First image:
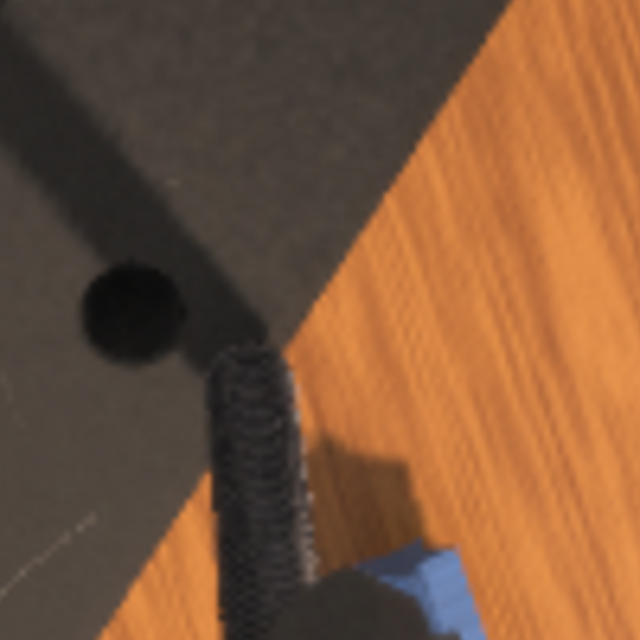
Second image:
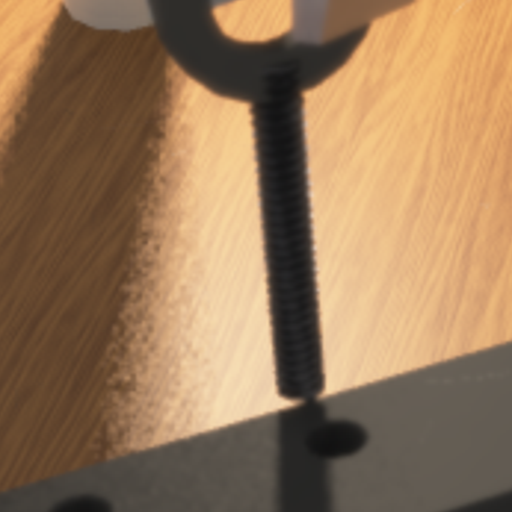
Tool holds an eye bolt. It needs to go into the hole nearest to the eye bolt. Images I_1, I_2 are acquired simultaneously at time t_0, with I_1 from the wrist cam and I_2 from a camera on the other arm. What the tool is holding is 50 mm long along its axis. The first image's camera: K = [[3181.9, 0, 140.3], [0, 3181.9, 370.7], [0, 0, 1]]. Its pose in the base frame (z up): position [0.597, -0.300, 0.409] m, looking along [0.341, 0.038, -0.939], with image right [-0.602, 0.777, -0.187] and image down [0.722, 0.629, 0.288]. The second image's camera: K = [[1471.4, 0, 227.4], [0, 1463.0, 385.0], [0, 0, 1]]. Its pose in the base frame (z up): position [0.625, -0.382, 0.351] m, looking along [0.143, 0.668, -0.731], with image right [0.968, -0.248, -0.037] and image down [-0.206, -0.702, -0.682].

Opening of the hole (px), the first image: (132, 314)
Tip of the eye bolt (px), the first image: (250, 380)
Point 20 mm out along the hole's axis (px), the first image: (134, 486)
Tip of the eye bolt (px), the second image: (300, 389)
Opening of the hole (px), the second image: (335, 438)
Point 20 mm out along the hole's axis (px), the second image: (321, 250)
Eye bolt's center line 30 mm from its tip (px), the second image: (276, 99)
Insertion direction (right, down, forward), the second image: [0.10, 0.83, 0.55]
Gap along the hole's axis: 0.14 cm
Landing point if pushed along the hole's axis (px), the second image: (301, 401)
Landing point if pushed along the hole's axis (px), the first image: (249, 369)
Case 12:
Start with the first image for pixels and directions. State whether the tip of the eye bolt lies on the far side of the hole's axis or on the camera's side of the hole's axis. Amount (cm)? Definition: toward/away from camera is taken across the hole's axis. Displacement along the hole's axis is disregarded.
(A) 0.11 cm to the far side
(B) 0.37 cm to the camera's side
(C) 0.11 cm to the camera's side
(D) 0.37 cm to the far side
D
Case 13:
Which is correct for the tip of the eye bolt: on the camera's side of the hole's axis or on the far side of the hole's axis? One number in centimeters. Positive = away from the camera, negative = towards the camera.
+0.37
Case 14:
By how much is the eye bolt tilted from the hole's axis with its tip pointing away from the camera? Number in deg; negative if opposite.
0
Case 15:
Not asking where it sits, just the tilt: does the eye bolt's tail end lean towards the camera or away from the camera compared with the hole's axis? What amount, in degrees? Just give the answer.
0°
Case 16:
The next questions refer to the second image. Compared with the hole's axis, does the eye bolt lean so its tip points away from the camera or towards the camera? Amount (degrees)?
0°
